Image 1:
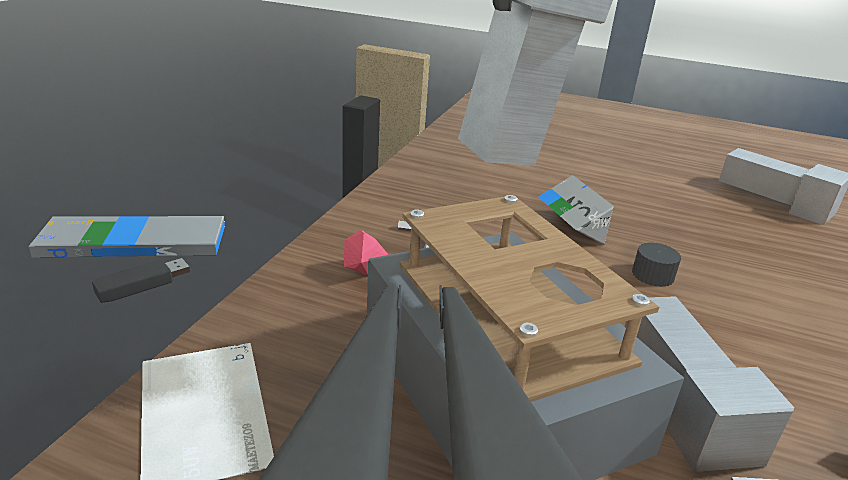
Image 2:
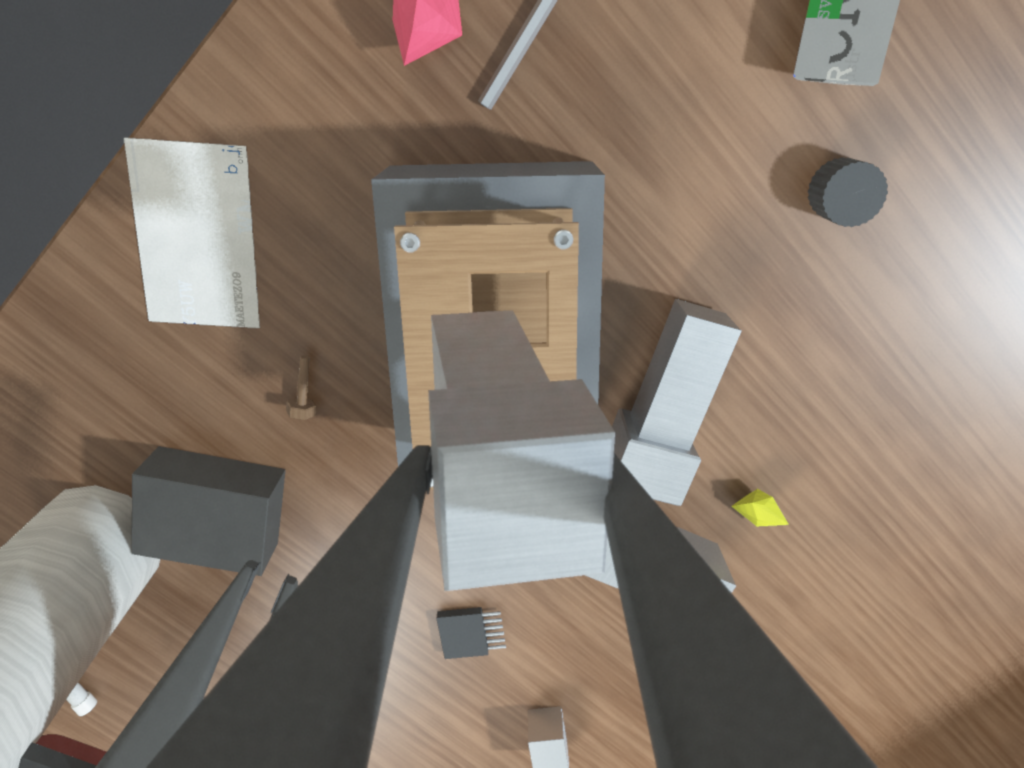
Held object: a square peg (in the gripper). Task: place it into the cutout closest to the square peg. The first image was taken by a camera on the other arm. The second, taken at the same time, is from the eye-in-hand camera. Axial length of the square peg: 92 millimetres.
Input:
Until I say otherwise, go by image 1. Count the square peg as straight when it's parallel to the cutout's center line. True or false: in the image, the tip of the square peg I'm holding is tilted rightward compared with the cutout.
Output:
False

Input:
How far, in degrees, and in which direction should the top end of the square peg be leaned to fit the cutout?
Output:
10° to the left

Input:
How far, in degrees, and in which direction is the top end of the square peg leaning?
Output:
10° to the right

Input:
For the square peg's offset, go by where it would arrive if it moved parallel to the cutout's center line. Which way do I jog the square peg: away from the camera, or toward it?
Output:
away

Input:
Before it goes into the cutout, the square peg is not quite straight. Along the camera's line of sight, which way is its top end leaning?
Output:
Away from the camera

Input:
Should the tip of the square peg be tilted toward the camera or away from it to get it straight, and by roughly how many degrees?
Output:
Away from the camera, 4°

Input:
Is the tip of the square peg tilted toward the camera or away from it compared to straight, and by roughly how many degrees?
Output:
Toward the camera, 4°

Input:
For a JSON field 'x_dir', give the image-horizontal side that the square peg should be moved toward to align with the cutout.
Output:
right

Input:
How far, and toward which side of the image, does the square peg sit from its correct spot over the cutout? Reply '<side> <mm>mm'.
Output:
left 9mm
